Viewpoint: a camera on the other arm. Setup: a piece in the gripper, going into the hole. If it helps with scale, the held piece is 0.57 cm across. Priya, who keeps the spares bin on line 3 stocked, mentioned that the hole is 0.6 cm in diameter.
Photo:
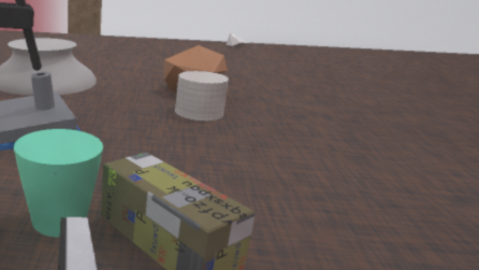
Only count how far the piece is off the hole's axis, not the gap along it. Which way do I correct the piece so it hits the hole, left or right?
right

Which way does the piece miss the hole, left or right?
left

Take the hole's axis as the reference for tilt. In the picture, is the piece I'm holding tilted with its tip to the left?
No
